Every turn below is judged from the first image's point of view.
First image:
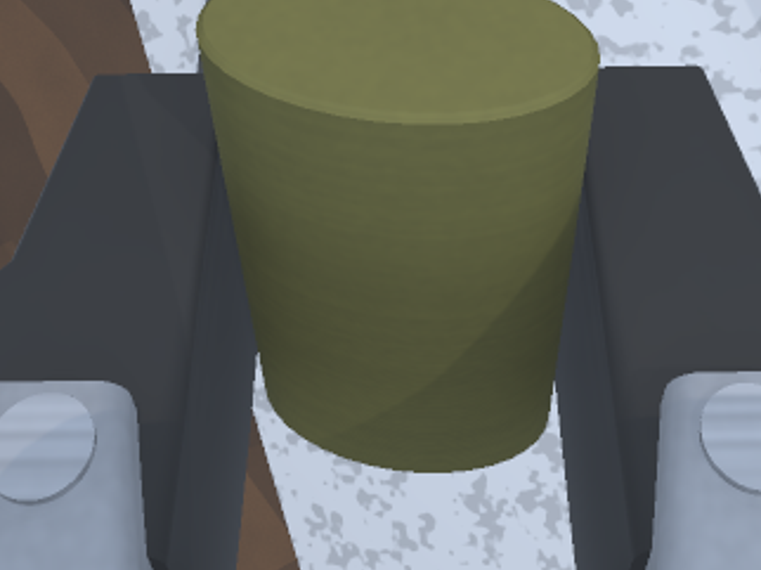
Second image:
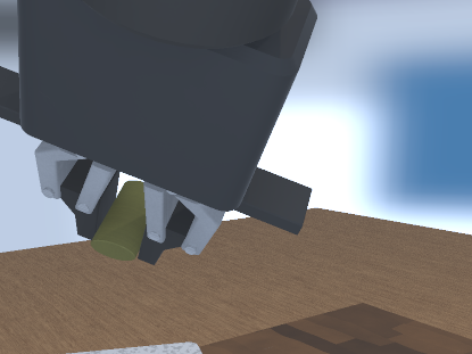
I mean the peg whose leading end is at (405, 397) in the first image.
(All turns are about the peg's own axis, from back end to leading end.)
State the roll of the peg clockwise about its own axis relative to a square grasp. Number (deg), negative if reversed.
8.9
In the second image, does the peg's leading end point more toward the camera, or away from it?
Toward
